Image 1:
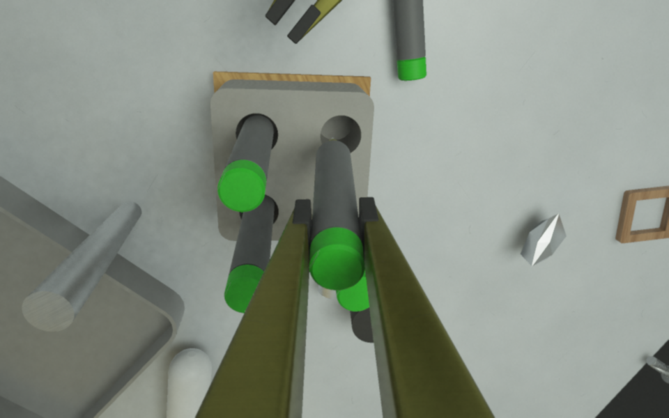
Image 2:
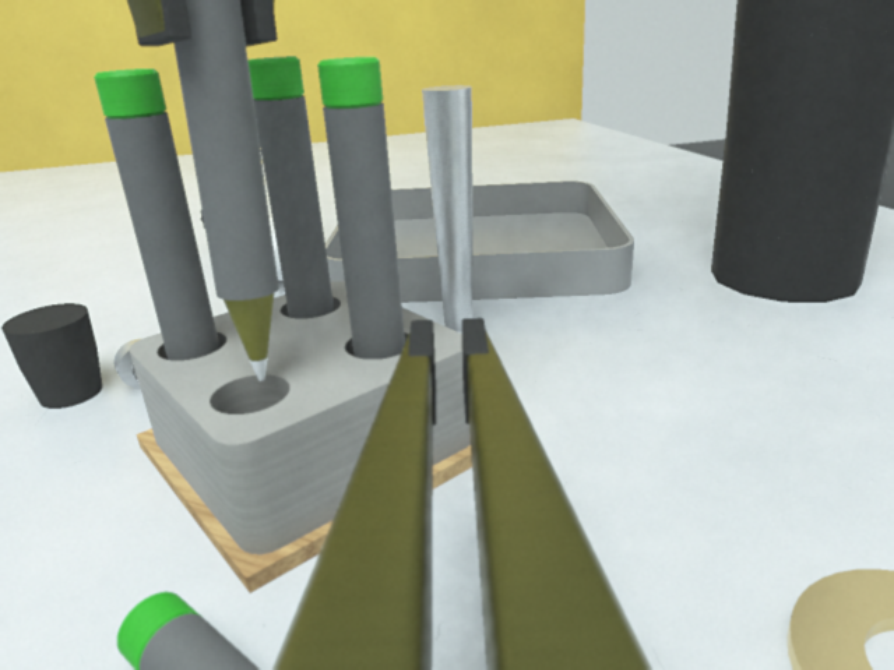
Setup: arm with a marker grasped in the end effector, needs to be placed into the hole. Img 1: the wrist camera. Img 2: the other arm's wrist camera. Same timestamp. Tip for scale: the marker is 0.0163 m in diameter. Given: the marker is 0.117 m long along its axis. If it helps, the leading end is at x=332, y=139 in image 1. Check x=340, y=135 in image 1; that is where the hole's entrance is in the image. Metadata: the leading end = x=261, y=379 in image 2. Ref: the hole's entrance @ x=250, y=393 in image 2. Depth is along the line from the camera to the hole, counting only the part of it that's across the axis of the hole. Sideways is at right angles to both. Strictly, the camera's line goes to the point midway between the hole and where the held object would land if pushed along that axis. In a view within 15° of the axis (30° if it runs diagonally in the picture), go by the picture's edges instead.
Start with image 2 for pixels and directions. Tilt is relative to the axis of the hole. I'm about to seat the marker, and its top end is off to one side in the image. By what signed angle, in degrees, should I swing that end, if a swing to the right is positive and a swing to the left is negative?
-2°

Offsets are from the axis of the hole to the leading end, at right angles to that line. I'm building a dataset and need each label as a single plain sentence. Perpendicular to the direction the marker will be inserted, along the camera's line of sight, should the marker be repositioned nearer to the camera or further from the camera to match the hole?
It should be repositioned nearer to the camera.

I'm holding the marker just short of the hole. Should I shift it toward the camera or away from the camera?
I should shift it toward the camera.

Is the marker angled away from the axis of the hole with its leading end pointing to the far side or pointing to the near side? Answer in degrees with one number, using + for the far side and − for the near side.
-6

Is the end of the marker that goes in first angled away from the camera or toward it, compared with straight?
toward
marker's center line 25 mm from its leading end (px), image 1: x=333, y=156
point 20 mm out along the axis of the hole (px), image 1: x=345, y=145
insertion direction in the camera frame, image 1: [-0.09, -0.39, 0.92]
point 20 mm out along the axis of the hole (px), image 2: x=236, y=328
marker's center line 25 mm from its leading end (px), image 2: x=248, y=293
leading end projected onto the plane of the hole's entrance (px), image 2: x=263, y=386
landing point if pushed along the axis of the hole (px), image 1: x=332, y=138
